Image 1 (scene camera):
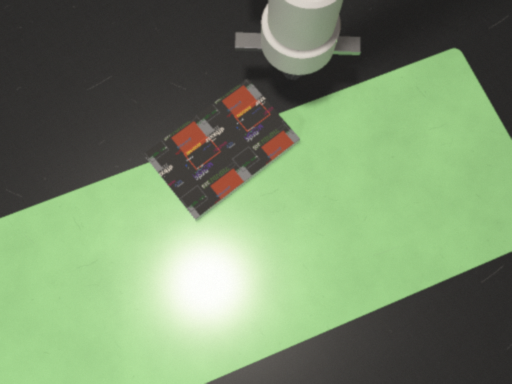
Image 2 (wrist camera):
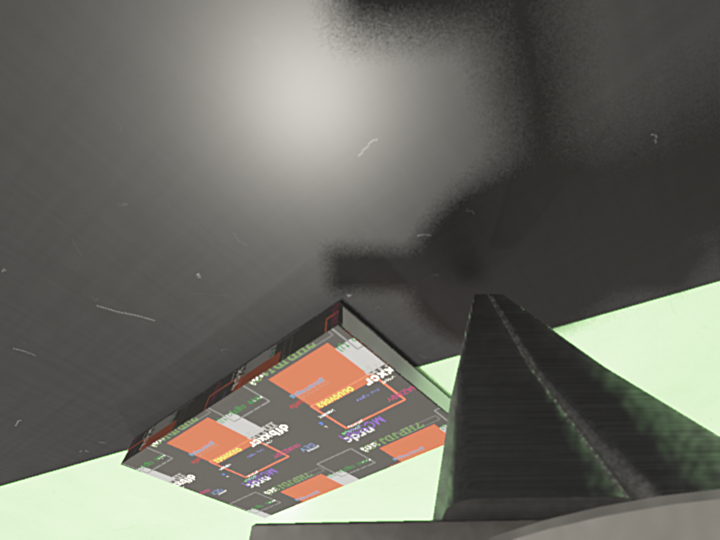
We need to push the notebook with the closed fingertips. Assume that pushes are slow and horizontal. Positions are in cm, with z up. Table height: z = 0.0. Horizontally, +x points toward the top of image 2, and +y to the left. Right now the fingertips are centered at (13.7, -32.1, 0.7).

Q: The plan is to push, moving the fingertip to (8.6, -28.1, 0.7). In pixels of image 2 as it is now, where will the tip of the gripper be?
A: (356, 400)

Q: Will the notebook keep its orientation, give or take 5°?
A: Yes
